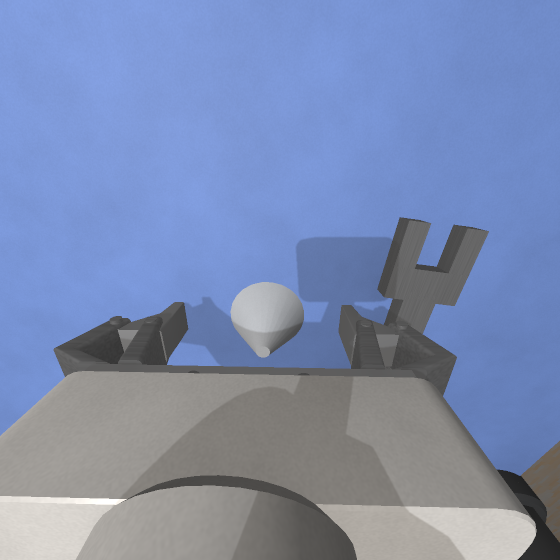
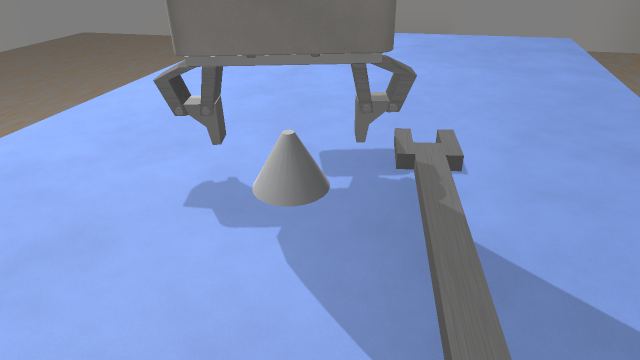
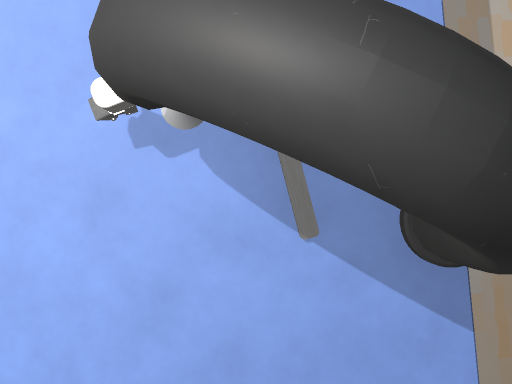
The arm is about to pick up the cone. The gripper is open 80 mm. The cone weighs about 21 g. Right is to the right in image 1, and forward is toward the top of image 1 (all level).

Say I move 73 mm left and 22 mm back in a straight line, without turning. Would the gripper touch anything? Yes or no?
Yes
